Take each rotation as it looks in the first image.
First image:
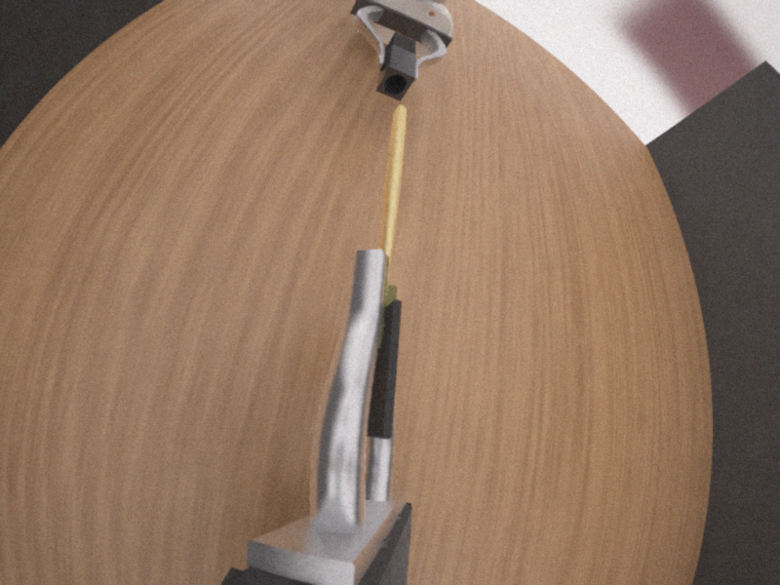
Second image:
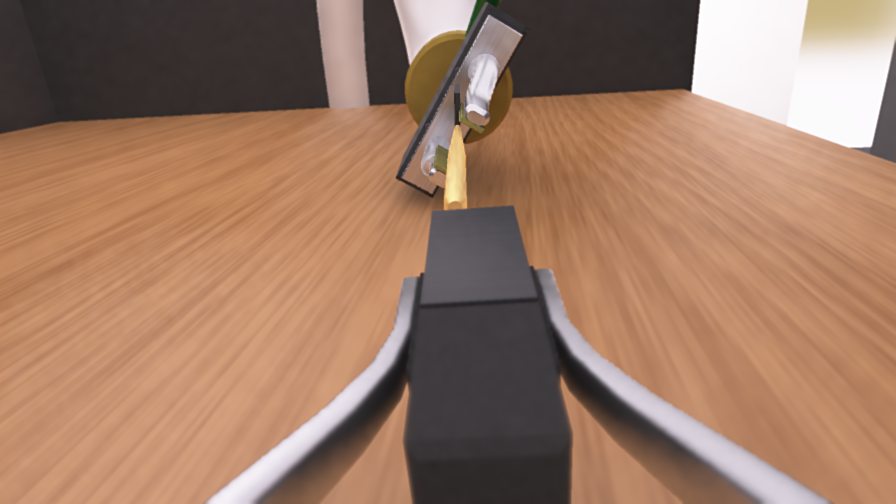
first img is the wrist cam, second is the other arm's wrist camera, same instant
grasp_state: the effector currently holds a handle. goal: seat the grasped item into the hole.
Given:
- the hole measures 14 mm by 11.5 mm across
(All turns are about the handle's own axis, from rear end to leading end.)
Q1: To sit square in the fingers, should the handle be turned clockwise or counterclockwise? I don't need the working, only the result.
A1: counterclockwise

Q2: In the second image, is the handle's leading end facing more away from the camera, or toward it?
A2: toward
